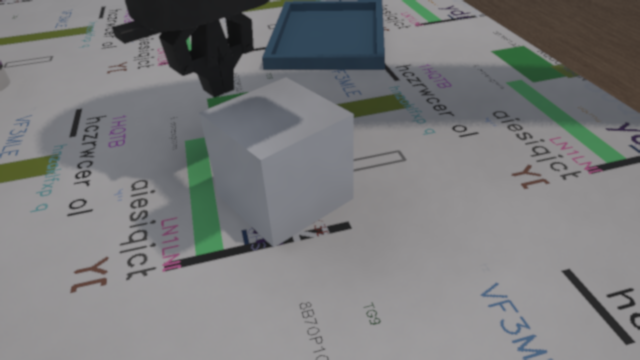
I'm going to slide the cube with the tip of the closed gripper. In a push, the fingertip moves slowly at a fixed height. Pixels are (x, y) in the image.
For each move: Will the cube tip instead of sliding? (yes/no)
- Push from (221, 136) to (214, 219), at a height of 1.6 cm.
no
